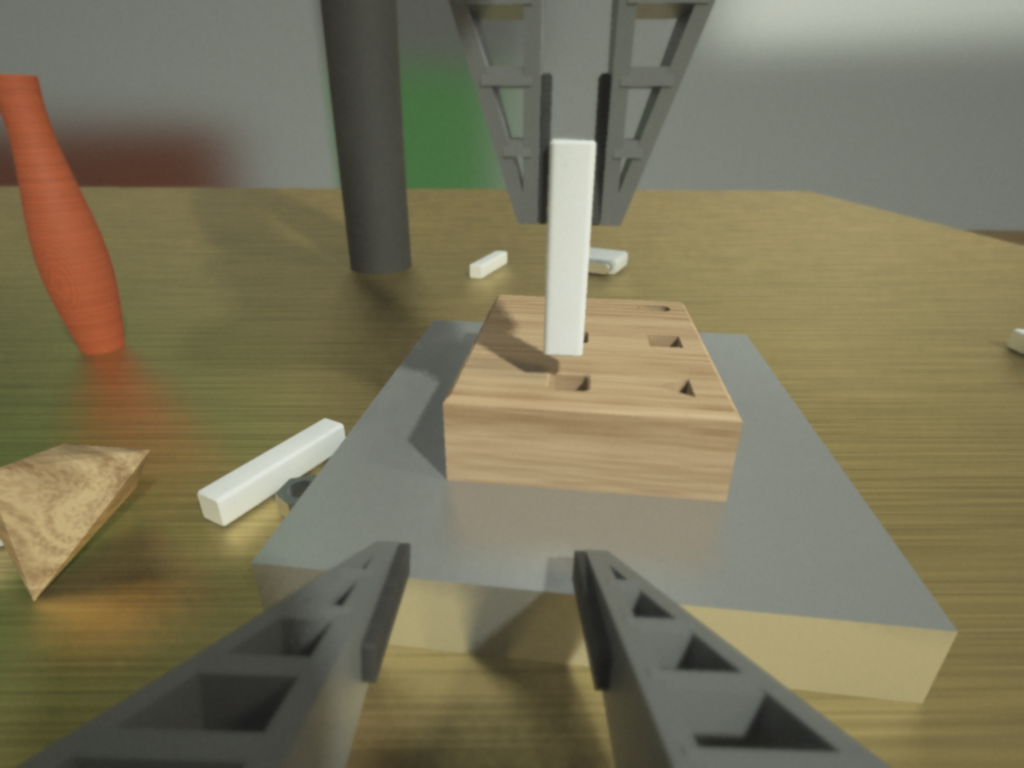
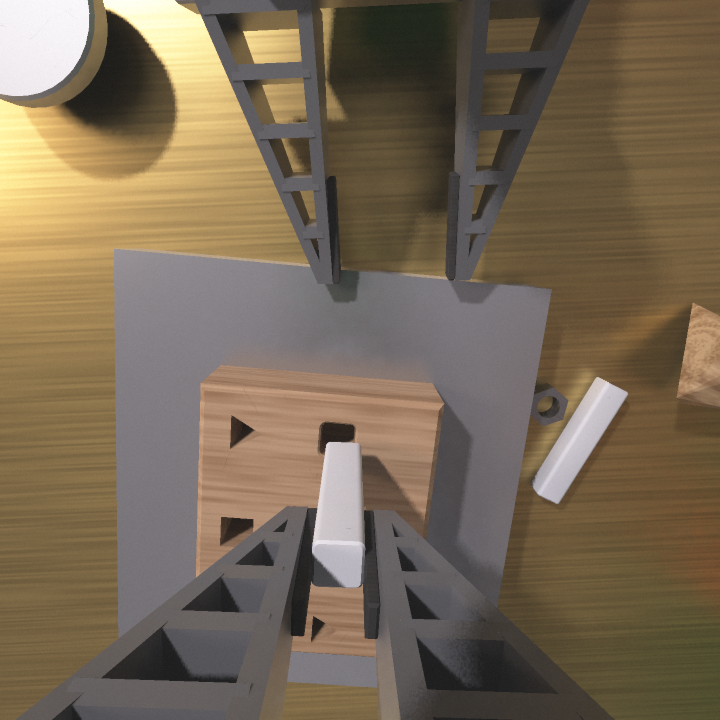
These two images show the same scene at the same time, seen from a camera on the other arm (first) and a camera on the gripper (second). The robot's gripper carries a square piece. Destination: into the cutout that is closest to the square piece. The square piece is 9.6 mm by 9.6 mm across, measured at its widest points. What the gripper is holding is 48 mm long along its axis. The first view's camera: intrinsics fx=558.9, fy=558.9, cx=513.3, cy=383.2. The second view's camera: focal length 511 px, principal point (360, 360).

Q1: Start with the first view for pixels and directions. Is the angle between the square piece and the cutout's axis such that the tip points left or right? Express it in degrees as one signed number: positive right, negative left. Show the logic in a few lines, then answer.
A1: Tip at (562, 349)
30 mm back along its center line: (568, 226)
If it were straight, that would be at (568, 226)
The difference has a component of 0.0 px right
At about 4.43 px/mm, that's 0.0 / 4.43 = 0.0 mm
Its back end leans asin(0.0 / 30) = 0° that way
=> 0
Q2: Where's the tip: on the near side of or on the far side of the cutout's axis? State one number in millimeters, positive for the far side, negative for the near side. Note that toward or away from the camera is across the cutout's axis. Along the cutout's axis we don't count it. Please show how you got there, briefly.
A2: The first view: tip at (562, 349), cutout at (568, 380)
The second view: tip at (343, 458), cutout at (337, 440)
Let g be the gap along the axis, d the offset away from the first view's camera, and s the offset to the right in the first view
s ≈ -1.9 mm
In the first view it looks 7.8 mm out along the axis: 0.9 g + 0.43 d = 7.8
In the second view it looks 4.5 mm out along the axis: 0.37 g + 0.93 d + 0.01 s = 4.5
Solving: g = 7.8 mm, d = 1.7 mm
=> 1.7
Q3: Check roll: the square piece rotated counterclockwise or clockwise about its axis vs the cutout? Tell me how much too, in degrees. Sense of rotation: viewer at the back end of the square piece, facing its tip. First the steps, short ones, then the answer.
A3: Across its tip, its midline runs from (545, 348) to (579, 349)
Matched to the cutout, that would run from (545, 348) to (579, 350)
So it's rolled about 2° counterclockwise
=> counterclockwise, 2°
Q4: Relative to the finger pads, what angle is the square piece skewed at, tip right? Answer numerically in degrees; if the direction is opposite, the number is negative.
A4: 0
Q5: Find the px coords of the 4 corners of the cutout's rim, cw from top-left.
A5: (550, 371), (588, 373), (588, 390), (547, 388)
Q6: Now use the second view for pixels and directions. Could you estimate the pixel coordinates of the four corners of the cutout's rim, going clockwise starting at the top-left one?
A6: (321, 422), (356, 425), (353, 458), (318, 455)
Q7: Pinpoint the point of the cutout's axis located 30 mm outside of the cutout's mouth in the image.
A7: (333, 489)
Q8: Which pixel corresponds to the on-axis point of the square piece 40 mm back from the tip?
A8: (339, 541)
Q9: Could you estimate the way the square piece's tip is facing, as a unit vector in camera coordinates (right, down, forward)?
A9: [-0.01, -0.22, 0.98]
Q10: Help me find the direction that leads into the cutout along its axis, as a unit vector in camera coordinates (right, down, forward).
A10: [-0.01, -0.22, 0.98]
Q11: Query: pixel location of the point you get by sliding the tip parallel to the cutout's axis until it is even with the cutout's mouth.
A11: (343, 447)
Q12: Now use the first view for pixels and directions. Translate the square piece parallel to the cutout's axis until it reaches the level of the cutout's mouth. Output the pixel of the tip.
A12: (561, 377)
